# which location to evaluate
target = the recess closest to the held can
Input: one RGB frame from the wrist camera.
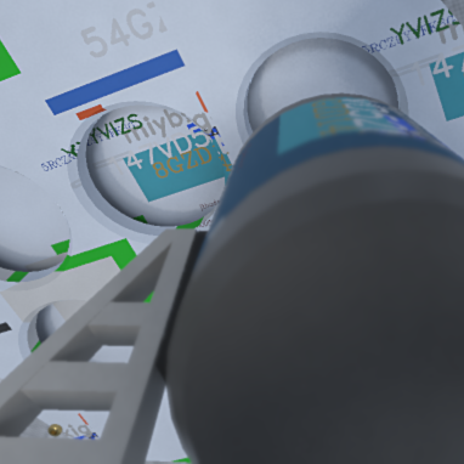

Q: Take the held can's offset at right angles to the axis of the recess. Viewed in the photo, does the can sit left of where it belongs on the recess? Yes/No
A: No
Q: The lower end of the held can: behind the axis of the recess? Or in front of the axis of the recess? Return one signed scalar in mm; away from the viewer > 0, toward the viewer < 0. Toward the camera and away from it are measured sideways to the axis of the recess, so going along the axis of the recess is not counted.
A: -1.0
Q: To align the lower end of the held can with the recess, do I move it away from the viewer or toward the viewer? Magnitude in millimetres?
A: Away, 1.0 mm
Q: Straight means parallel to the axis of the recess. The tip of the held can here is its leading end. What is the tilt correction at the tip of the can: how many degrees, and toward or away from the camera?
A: 9° toward the camera
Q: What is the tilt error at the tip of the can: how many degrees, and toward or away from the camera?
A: 9° away from the camera
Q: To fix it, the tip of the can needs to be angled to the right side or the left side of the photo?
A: It needs to be angled to the right side.
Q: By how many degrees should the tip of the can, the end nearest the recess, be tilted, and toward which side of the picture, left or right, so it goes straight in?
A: 6° to the right
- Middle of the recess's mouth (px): [321, 117]
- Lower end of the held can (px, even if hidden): [336, 197]
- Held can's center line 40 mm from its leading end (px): [380, 350]
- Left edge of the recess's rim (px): [242, 115]
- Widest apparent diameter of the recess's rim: 159 px
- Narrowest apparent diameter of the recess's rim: 147 px
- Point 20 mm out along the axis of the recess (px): [319, 148]
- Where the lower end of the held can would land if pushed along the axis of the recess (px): [336, 115]
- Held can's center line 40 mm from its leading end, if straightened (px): [338, 399]
